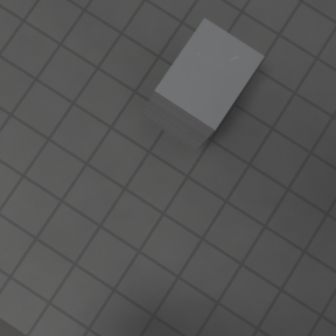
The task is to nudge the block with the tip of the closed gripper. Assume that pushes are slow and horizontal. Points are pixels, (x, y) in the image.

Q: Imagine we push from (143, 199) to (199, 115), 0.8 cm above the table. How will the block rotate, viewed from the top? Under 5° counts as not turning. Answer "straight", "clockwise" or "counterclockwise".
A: counterclockwise
